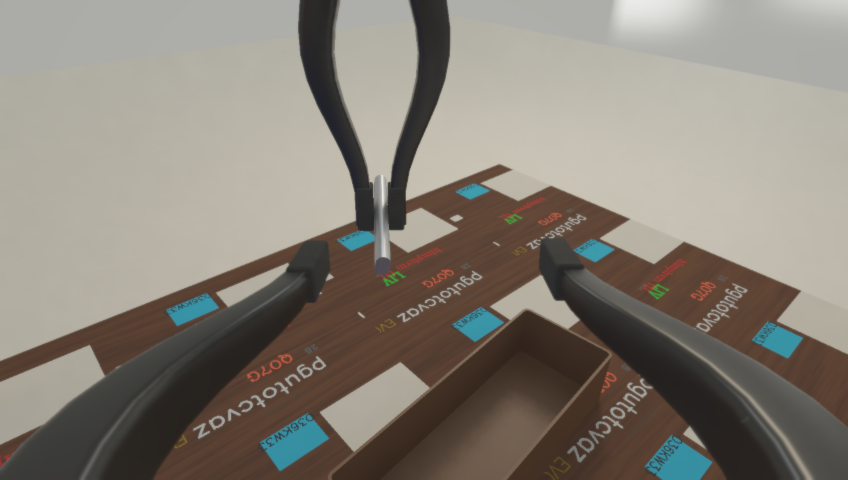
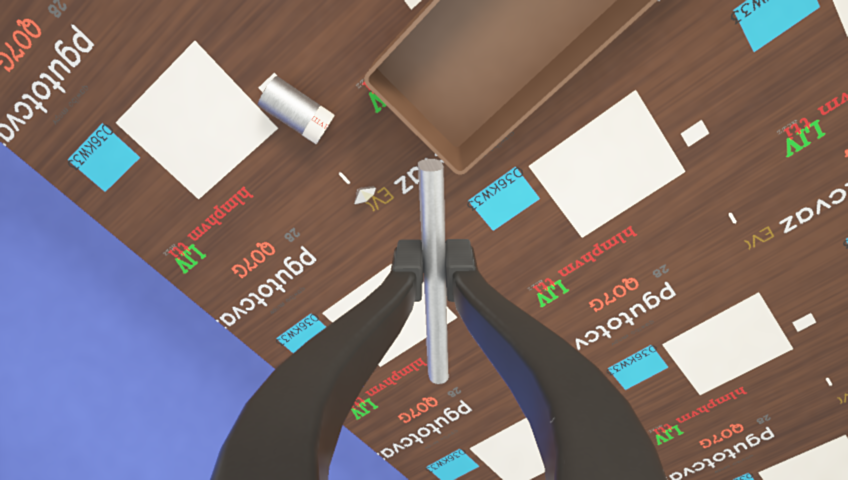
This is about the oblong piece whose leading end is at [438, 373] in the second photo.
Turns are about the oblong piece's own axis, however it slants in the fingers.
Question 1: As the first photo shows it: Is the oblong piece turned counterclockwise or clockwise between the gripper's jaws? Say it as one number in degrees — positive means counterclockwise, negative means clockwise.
-9.8
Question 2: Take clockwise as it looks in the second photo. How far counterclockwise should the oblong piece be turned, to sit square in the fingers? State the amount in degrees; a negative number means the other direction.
-9.8
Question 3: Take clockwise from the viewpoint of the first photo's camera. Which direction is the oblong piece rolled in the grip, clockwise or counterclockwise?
clockwise
